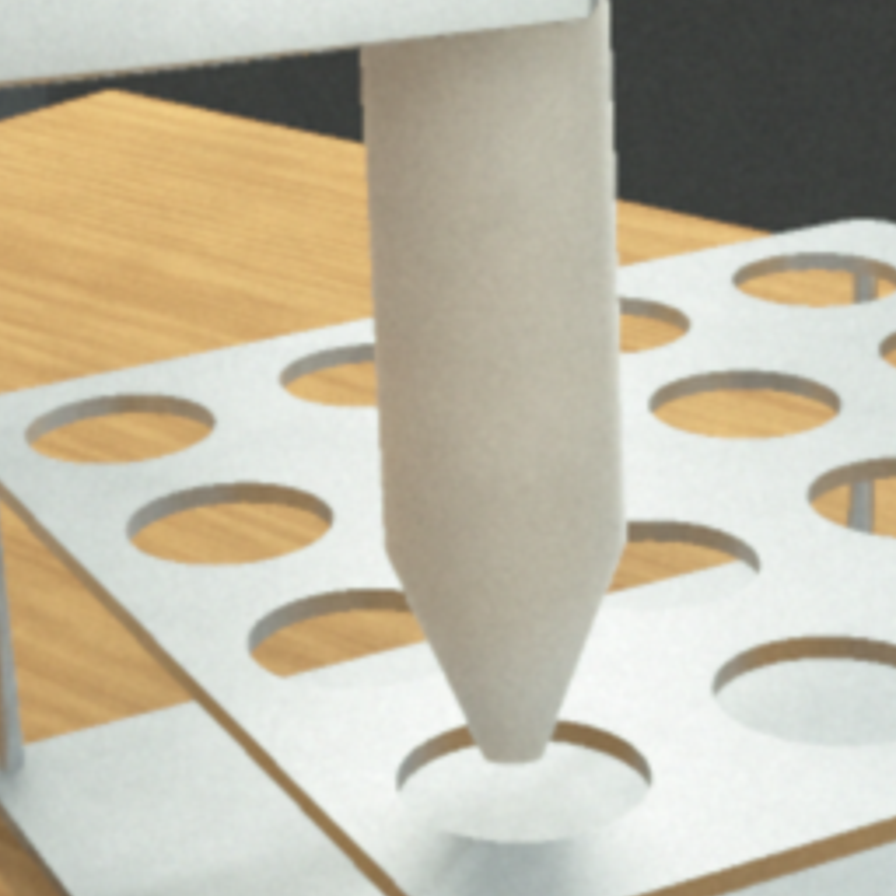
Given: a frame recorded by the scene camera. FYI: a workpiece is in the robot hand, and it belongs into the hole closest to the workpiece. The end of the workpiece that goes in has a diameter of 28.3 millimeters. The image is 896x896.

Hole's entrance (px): [523, 776]
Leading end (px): [513, 757]
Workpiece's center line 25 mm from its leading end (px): [504, 546]
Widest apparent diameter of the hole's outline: 257 px
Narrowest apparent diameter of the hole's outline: 125 px
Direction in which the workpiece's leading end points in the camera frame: [0.05, 0.99, 0.12]
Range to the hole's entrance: 32.6 cm
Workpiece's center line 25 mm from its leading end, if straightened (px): [507, 562]
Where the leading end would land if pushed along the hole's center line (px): [513, 764]

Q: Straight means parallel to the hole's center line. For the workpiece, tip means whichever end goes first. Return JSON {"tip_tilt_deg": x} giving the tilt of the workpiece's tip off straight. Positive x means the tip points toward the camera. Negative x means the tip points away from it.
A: {"tip_tilt_deg": 14}

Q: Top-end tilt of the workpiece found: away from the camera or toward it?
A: The top end is tilted 14° away from the camera.

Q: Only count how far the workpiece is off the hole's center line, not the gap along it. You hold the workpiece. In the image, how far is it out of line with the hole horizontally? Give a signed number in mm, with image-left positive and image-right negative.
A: +1.1 mm

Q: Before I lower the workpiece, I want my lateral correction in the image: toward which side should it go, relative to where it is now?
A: The right.
